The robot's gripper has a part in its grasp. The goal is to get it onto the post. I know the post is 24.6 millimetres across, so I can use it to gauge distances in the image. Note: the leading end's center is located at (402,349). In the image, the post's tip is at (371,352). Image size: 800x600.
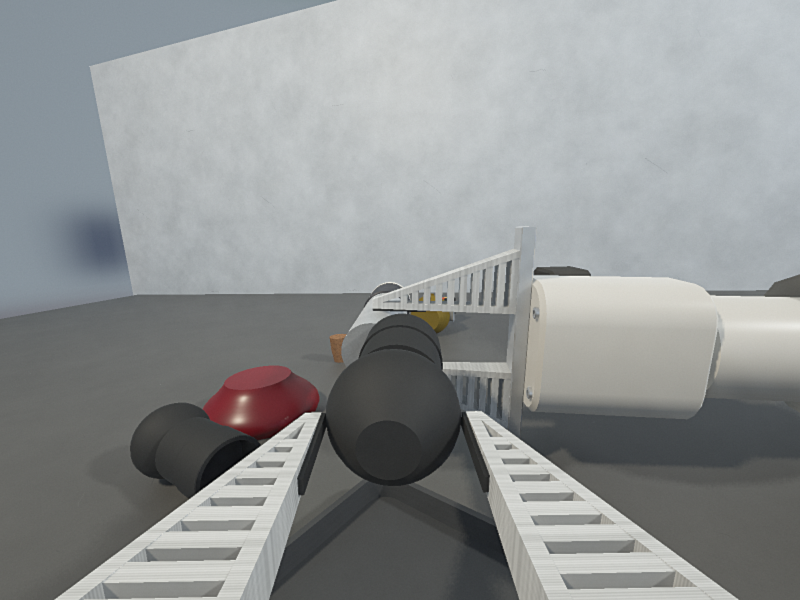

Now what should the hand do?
Move the part 12.0 mm to the left and 4.4 mm further from the camera. Then slide it straight on.

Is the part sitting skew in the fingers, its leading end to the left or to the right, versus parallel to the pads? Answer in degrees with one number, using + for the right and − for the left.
4

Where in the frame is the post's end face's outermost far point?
(364,379)

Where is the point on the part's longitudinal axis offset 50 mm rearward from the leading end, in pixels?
(393,412)

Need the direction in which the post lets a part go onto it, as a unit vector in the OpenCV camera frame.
[0.05, -0.21, 0.98]

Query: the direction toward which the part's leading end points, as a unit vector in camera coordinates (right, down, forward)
[0.05, -0.21, 0.98]

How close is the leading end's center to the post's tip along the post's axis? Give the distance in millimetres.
0.2 mm

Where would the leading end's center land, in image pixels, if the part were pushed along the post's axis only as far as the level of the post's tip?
(402,349)
